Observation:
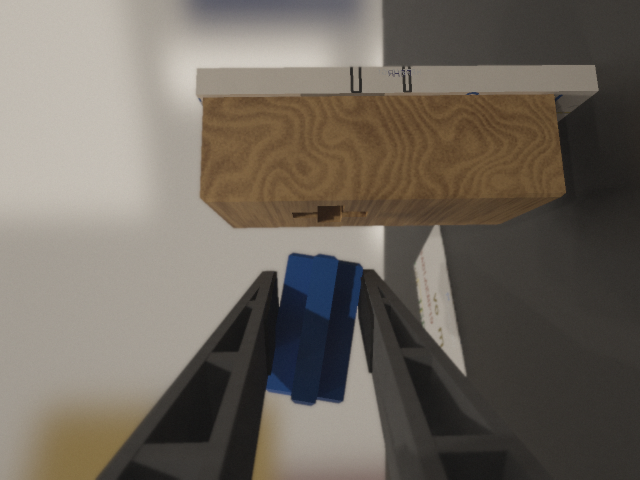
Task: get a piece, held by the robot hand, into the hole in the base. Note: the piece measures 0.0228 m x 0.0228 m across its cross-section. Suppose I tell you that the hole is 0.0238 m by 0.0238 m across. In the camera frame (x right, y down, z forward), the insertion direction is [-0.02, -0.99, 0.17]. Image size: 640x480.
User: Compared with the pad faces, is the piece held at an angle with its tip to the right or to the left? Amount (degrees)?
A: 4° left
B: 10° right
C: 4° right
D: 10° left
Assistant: B
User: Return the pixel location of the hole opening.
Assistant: (330, 214)
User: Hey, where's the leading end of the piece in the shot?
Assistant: (326, 258)
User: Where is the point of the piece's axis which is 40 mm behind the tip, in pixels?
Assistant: (304, 392)
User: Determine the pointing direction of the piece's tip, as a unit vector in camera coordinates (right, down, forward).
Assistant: [0.16, -0.97, 0.16]
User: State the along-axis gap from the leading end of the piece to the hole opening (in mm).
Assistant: 14.1 mm
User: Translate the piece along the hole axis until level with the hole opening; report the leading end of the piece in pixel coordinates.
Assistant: (325, 213)
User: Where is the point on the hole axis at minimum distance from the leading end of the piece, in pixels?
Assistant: (331, 258)
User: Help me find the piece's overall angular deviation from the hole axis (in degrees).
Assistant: 10°
